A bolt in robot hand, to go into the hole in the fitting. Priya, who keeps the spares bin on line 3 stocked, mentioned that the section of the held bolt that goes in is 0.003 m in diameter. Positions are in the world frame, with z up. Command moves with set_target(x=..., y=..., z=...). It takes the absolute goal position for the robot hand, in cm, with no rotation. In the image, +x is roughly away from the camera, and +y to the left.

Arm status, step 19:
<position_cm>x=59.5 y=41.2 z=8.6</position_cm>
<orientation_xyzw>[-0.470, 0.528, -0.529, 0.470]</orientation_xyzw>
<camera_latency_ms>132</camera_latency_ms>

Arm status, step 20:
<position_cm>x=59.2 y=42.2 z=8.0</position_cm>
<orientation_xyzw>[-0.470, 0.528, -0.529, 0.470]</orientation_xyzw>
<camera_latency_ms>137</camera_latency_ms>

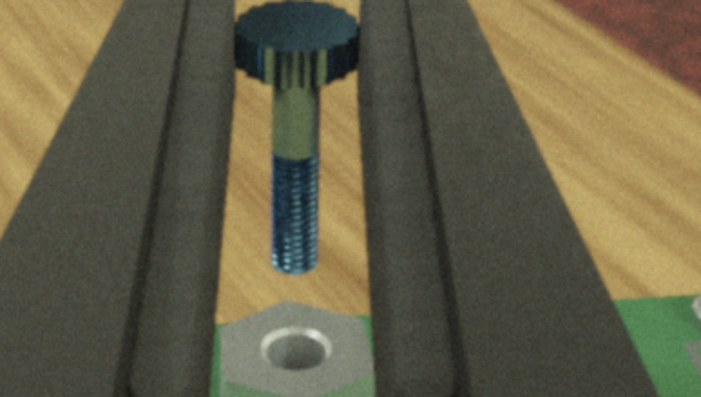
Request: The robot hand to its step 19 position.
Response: set_target(x=59.5, y=41.2, z=8.6)
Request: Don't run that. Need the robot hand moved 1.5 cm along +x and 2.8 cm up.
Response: set_target(x=60.7, y=42.2, z=10.8)
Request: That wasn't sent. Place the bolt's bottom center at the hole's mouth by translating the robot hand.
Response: set_target(x=59.2, y=42.2, z=7.3)
